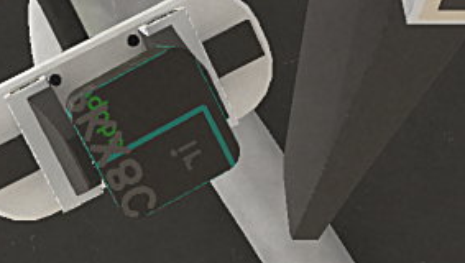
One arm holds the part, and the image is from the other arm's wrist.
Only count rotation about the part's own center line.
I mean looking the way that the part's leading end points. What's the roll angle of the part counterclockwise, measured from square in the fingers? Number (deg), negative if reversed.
-1.7
